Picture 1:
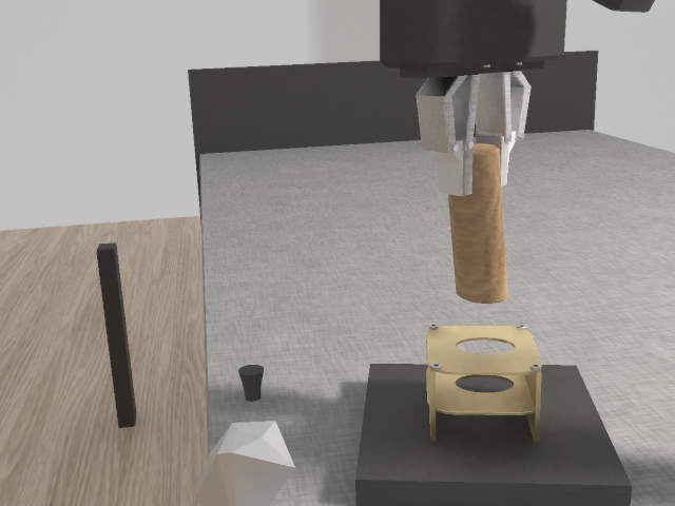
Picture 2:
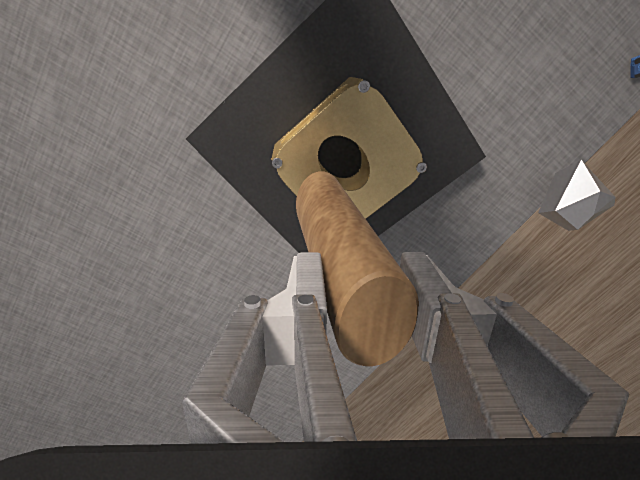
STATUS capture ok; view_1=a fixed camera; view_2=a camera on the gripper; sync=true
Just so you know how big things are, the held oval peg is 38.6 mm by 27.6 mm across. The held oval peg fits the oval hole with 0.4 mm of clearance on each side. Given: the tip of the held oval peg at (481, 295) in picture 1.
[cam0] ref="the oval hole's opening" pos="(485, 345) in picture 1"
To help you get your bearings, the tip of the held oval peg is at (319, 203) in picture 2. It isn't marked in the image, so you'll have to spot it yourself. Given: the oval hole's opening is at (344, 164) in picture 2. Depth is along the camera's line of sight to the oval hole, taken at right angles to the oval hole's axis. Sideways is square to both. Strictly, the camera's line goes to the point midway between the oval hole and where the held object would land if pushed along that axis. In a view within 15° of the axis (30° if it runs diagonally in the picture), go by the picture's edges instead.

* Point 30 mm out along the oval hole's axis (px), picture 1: (485, 303)
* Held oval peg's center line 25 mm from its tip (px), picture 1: (479, 261)
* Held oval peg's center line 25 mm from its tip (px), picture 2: (328, 221)
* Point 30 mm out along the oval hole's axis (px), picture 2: (351, 177)
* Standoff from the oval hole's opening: 2.78 cm
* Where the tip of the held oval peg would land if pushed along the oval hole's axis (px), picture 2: (316, 188)
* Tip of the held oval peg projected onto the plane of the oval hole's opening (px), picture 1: (481, 332)

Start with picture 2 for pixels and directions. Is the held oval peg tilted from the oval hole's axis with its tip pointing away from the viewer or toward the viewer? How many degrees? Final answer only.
3° toward

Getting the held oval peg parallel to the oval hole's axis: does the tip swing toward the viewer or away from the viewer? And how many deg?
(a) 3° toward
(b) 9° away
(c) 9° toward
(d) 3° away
d

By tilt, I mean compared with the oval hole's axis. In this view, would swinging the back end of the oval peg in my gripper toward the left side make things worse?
No

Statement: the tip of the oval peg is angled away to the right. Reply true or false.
false

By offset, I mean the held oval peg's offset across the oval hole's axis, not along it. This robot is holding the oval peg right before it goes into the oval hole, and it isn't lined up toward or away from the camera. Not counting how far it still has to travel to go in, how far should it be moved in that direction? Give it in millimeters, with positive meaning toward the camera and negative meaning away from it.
+8.7 mm

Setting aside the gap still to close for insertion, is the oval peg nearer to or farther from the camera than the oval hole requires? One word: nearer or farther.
farther

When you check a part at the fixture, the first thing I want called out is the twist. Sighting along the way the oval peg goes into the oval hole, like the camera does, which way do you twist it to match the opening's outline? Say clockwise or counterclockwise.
counterclockwise

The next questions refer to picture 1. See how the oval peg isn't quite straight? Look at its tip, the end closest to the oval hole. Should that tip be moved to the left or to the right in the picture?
Left

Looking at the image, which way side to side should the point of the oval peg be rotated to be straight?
Left
